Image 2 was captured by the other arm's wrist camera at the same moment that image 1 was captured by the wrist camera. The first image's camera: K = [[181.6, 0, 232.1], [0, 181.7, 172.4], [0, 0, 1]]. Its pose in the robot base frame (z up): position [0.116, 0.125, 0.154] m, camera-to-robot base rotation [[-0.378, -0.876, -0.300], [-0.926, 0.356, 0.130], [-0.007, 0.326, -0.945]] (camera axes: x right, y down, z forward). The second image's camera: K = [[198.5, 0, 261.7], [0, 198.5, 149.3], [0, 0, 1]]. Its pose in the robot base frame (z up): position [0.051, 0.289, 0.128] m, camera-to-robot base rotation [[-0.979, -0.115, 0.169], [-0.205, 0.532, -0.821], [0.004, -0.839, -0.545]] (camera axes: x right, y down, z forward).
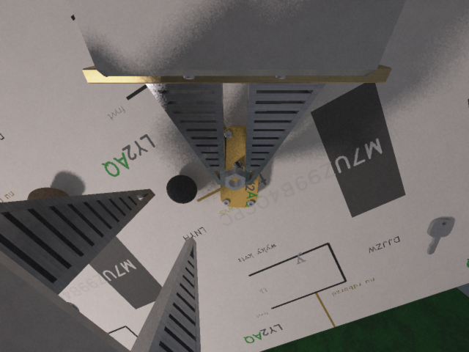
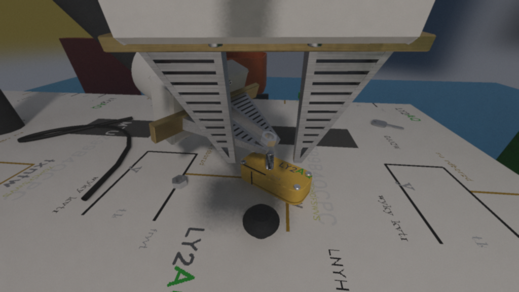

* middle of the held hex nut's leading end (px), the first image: [234, 176]
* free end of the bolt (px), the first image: [238, 172]
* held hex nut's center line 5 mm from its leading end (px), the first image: [235, 180]
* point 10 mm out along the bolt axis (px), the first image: [238, 177]
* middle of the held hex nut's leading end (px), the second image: [267, 141]
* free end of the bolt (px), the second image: [270, 152]
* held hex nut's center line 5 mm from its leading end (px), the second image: [268, 137]
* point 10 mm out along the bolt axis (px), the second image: [270, 143]
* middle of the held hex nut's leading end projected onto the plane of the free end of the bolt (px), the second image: [267, 153]
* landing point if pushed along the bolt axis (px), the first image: [234, 170]
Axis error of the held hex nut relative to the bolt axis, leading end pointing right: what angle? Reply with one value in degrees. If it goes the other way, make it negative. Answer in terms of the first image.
-0.7
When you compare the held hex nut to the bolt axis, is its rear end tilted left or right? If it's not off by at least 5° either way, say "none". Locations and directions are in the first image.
none
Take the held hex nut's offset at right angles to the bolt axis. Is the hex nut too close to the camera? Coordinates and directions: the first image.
Yes.
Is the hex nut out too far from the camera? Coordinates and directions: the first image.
No
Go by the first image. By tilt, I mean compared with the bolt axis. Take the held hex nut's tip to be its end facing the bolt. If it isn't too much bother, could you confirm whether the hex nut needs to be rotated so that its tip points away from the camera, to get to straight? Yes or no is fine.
Yes
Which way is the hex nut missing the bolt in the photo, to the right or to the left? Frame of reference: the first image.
It's missing it to the left.
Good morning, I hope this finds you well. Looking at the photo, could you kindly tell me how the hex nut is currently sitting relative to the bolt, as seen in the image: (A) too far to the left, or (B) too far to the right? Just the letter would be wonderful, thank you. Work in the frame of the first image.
A
